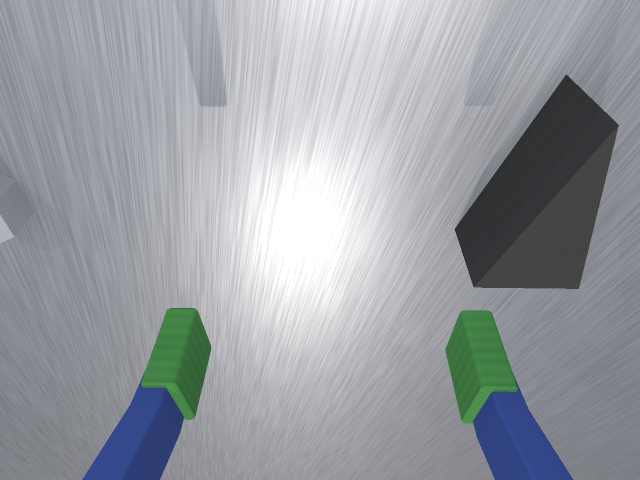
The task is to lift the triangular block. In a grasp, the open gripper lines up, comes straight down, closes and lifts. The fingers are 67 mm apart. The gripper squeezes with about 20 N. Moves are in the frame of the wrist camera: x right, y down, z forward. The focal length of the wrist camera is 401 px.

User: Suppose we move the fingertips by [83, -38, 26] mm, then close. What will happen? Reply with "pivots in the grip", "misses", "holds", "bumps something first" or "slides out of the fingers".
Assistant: holds

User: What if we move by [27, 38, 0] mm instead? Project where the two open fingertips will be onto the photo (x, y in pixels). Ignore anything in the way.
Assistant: [304, 466] and [552, 470]

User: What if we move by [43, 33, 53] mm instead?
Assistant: [348, 380] and [515, 382]

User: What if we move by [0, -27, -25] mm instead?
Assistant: [171, 226] and [491, 227]

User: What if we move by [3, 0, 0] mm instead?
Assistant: [216, 327] and [462, 329]

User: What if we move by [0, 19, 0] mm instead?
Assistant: [205, 397] and [451, 400]

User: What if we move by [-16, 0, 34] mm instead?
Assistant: [188, 308] and [376, 309]
